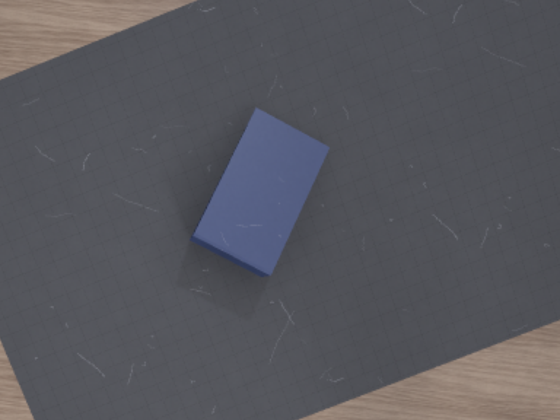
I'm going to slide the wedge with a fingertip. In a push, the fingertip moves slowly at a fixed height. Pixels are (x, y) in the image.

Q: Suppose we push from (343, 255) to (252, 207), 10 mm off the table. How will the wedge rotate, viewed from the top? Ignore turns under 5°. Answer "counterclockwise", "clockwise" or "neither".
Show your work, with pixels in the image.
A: In the image, it goes mostly left.
The center of mass is at (252, 209).
The push's line passes through the center of mass.
Pushing left, through the center of mass, slides it with almost no turn.
Answer: neither
